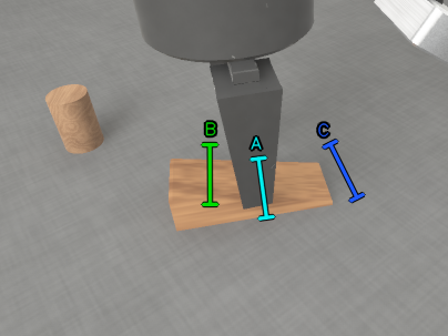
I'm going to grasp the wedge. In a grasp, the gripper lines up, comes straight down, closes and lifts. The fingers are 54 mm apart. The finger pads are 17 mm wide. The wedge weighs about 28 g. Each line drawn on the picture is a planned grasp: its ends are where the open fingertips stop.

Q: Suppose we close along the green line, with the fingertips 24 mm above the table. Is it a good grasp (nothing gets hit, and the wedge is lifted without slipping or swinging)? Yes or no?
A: No
